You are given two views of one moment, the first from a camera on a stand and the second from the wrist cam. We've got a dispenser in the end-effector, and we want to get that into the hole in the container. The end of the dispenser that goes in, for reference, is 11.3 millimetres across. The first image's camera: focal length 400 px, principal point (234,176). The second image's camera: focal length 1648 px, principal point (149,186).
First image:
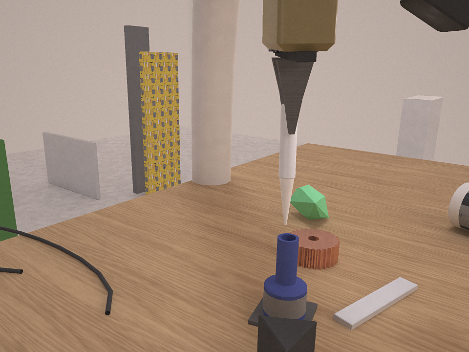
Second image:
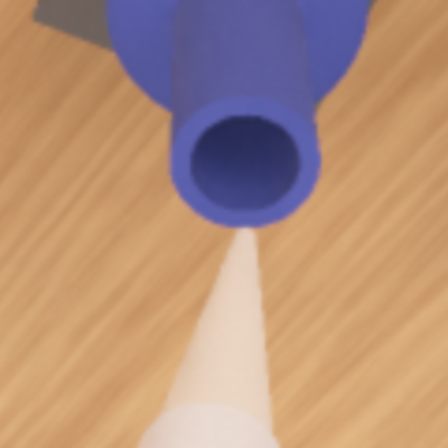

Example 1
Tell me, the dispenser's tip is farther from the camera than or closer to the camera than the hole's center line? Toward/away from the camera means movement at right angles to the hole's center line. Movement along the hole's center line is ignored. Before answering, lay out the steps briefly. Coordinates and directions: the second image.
The second image: tip at (245,237), hole at (245,164)
The first image: tip at (285,224), hole at (288,237)
Let g be the gap along the axis, d the offset away from the second image's camera, and s the offset to the right in the second image
s ≈ -0.4 mm
In the second image it looks 7.9 mm out along the axis: 0.48 g + 0.88 d = 7.9
In the first image it looks 10.0 mm out along the axis: 0.91 g - 0.09 d - 0.4 s = 10.0
Solving: g = 11.1 mm, d = 2.9 mm
Final answer: Farther

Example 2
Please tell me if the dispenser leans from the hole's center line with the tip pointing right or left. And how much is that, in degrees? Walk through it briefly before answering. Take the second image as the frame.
Tip at (245,237)
30 mm back along its center line: (219,404)
If it were straight, that would be at (253,405)
The difference has a component of 34.1 px left
At about 10.79 px/mm, that's 34.1 / 10.79 = 3.2 mm
Its tail end leans asin(3.2 / 30) = 6° that way, so its tip points right
Final answer: Right, 6°

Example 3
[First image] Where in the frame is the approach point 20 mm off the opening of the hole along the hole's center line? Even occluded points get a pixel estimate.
(289,214)

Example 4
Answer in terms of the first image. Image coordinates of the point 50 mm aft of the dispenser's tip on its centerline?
(287,161)

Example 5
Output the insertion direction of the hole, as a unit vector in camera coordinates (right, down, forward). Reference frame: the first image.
[-0.02, 0.96, 0.27]

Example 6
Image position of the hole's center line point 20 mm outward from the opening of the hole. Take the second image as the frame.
(249,257)

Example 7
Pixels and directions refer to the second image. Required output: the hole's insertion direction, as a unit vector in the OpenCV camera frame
[0.03, -0.49, 0.87]

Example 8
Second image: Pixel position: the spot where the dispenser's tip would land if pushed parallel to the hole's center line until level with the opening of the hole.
(242,186)

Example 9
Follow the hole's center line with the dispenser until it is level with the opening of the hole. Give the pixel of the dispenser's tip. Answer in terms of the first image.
(284,237)

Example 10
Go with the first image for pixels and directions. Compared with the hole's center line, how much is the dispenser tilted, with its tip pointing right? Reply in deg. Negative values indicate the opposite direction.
1

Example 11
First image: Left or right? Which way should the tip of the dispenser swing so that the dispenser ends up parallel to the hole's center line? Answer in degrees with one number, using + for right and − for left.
-1
